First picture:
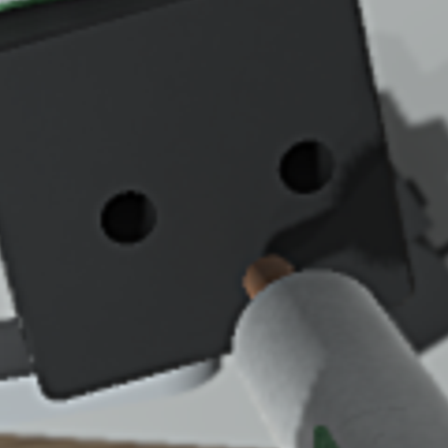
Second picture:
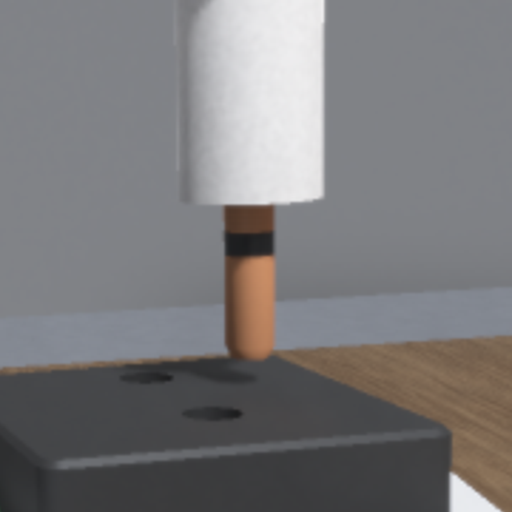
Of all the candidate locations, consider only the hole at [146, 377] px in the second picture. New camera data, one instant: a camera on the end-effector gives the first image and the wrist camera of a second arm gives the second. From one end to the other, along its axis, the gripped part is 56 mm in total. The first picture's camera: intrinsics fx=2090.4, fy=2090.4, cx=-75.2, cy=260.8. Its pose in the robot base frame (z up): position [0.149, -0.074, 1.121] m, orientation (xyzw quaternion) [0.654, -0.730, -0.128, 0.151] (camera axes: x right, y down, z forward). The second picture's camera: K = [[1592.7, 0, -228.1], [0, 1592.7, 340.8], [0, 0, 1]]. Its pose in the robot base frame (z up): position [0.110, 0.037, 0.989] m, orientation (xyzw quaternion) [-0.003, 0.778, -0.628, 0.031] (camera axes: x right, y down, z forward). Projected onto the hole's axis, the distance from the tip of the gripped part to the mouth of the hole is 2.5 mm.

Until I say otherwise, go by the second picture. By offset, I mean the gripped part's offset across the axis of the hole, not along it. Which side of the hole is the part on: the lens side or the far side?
the lens side
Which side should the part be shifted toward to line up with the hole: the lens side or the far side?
the far side
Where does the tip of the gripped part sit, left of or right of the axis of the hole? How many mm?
9.2 mm right
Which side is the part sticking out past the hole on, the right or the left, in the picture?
right
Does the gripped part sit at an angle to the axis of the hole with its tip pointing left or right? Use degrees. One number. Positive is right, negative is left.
0
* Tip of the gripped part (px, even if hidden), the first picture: (266, 274)
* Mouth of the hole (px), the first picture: (307, 167)
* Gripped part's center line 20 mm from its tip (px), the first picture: (327, 370)
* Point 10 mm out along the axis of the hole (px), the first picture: (338, 207)
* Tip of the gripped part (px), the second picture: (249, 356)
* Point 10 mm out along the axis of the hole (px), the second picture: (144, 272)
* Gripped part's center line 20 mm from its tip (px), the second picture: (249, 134)
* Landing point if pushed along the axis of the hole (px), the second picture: (249, 383)
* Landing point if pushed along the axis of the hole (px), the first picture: (259, 264)
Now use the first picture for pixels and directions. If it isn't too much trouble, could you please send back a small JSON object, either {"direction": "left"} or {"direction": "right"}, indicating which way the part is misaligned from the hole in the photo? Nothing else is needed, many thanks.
{"direction": "left"}
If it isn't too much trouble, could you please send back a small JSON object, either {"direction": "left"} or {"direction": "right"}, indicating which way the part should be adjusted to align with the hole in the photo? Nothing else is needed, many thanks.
{"direction": "right"}
